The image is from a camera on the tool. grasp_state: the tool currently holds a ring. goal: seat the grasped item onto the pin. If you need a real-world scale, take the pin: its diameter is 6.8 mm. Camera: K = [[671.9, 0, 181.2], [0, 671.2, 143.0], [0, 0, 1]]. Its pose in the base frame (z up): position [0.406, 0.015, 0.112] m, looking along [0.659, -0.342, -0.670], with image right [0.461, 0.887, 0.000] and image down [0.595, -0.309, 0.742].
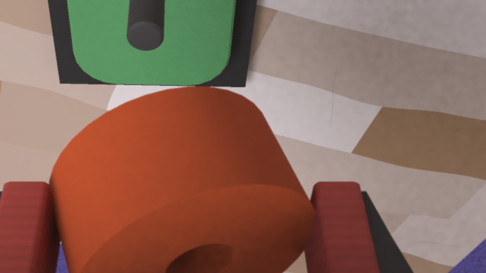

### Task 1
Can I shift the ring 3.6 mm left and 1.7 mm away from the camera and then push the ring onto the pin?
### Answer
No. Tilt the ring's back end 18 deg left, pivoting on its leading end. Then make that move, and slide it straight on.
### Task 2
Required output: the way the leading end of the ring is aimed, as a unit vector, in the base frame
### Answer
[-0.19, -0.25, -0.95]
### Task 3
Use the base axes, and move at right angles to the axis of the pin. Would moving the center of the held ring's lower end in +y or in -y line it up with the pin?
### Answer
-y
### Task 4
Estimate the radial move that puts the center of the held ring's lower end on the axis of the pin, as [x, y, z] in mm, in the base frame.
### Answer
[-0.4, -4.0, 0.0]
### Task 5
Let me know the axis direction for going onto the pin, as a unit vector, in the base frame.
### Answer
[0.00, 0.00, -1.00]
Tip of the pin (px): [145, 38]
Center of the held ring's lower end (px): [161, 167]
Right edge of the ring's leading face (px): [265, 144]
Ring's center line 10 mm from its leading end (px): [183, 222]
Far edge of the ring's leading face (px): [156, 229]
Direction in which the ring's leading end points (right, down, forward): [-0.31, -0.74, 0.60]
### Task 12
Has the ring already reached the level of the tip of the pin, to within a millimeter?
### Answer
No
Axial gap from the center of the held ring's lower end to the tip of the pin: 31.9 mm
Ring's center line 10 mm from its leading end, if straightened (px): [160, 223]
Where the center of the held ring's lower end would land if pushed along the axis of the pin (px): [165, 31]
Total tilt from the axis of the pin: 19 deg
